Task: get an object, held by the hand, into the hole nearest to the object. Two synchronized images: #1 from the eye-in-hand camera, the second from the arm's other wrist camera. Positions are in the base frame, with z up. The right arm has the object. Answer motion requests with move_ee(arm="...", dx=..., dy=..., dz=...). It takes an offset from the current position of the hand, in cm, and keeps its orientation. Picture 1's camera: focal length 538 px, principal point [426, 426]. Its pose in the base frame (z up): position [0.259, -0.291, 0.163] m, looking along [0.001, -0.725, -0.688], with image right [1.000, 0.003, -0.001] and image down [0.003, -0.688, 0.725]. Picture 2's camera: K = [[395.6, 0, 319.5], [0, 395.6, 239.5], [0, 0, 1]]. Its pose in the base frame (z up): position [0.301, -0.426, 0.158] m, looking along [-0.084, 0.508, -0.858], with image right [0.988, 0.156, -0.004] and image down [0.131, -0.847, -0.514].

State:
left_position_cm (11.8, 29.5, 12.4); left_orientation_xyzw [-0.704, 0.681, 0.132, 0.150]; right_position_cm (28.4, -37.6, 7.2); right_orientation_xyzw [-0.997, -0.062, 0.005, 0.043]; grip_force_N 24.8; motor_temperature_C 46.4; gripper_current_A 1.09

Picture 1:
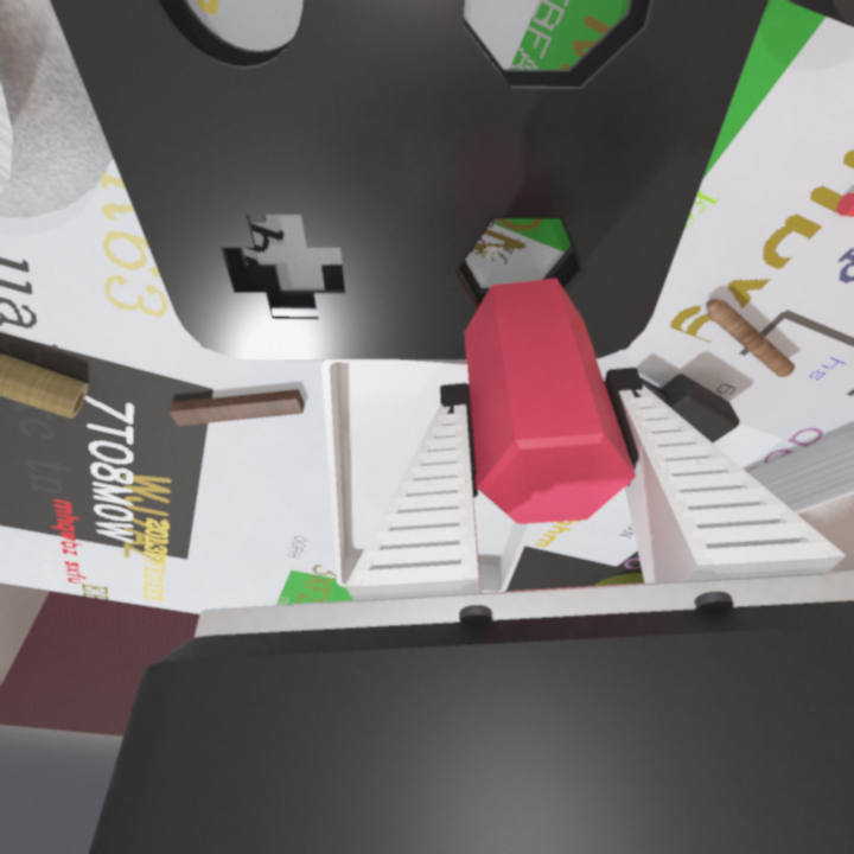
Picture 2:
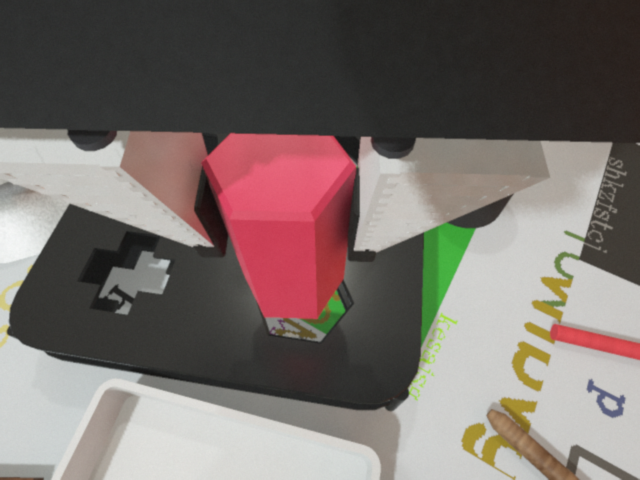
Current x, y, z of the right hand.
(28.4, -37.6, 7.2)
